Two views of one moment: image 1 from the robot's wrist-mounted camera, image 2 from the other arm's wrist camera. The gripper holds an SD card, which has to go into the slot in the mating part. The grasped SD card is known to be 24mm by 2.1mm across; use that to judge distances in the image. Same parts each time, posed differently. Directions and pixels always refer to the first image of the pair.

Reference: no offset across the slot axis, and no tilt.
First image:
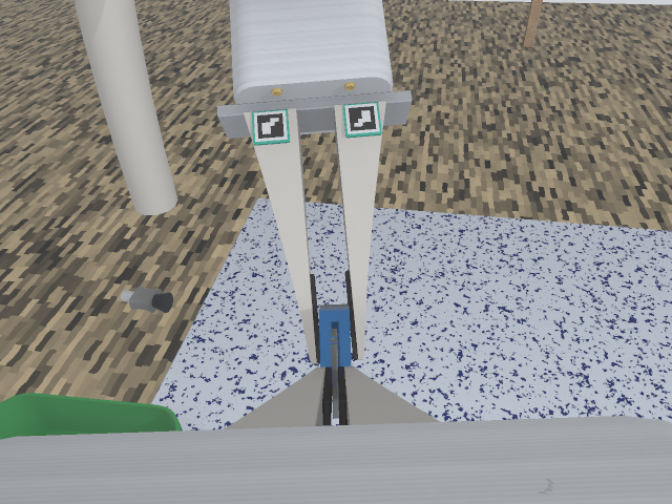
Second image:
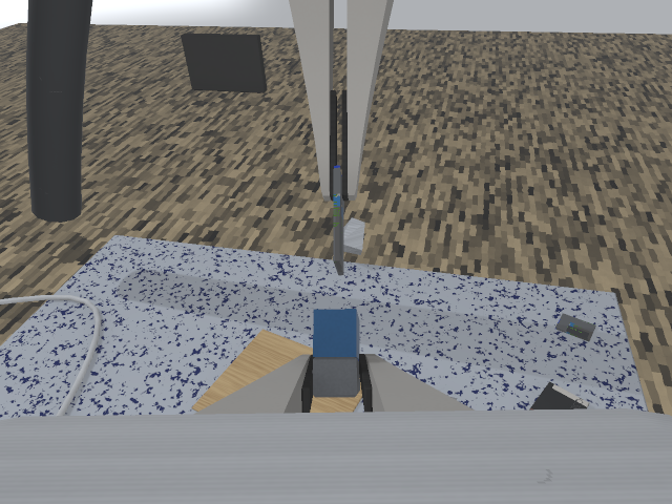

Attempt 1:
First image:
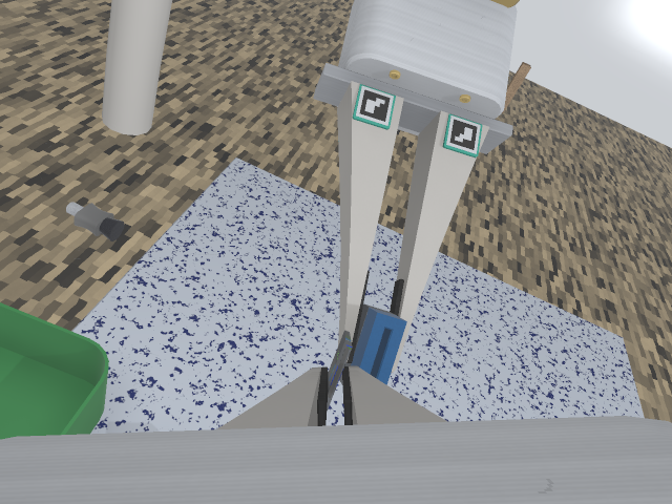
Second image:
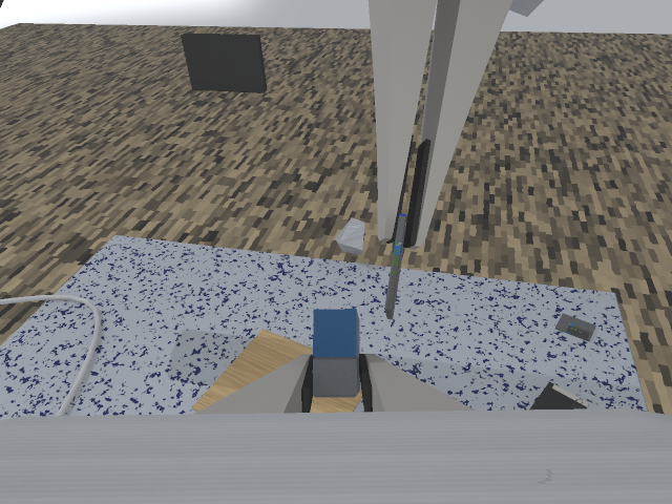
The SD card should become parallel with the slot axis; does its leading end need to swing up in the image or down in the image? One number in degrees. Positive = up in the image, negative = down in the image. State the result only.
2
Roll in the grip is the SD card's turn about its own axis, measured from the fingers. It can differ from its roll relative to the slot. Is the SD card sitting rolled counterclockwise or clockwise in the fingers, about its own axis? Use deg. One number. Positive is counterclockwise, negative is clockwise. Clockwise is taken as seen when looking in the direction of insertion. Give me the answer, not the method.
-23
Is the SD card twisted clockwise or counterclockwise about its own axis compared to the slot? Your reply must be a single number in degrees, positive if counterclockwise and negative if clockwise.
-4
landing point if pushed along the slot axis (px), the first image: [335, 359]

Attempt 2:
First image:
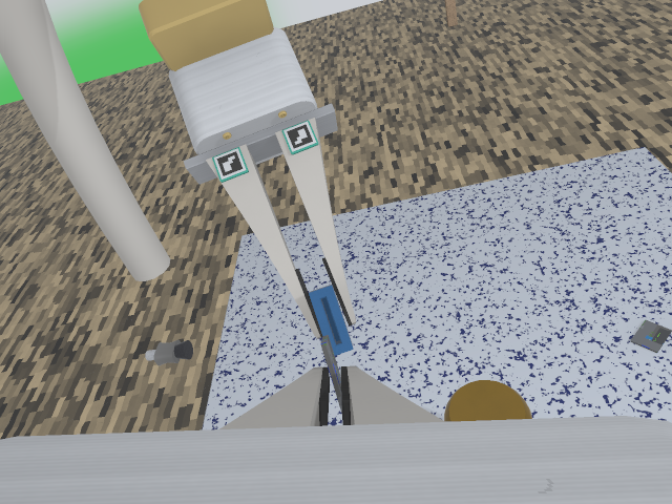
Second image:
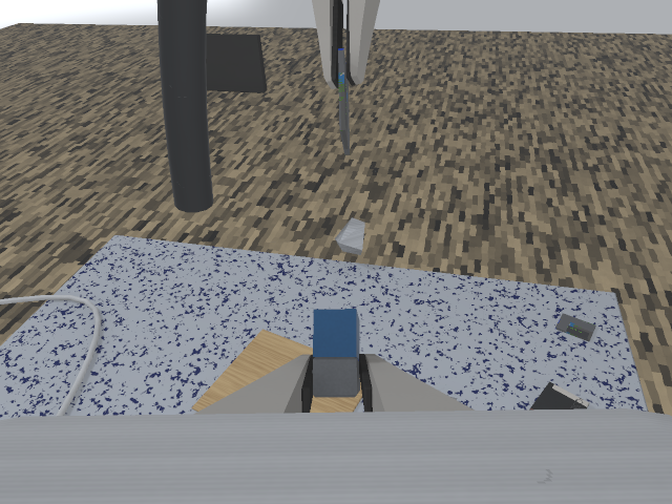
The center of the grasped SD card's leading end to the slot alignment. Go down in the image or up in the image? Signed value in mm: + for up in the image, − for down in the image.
10.7
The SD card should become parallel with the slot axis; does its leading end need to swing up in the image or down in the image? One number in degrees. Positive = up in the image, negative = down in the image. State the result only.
3
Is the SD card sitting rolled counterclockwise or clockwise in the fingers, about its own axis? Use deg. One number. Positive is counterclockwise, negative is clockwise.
16
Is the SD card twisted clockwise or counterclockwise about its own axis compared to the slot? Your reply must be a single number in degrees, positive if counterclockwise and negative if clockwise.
-1
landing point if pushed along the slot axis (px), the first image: [335, 342]

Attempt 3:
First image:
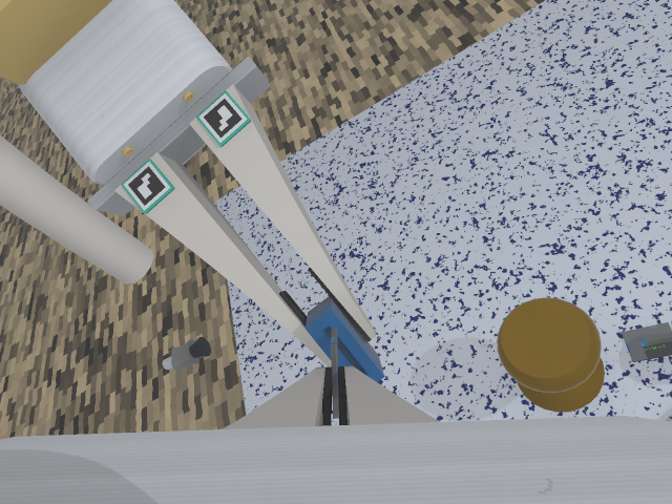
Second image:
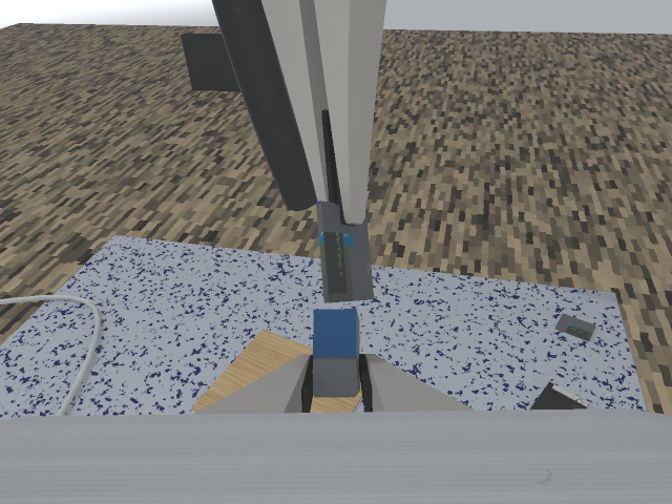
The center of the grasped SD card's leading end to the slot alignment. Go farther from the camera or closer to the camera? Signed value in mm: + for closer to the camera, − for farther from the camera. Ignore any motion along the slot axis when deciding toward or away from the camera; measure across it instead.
0.9
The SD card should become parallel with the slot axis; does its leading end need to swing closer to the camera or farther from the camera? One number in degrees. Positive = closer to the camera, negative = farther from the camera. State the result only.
9
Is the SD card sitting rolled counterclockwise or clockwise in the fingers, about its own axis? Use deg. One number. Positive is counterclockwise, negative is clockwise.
0
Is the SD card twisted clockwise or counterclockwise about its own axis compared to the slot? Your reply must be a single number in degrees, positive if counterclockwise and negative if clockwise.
-36
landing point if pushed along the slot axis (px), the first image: [335, 356]
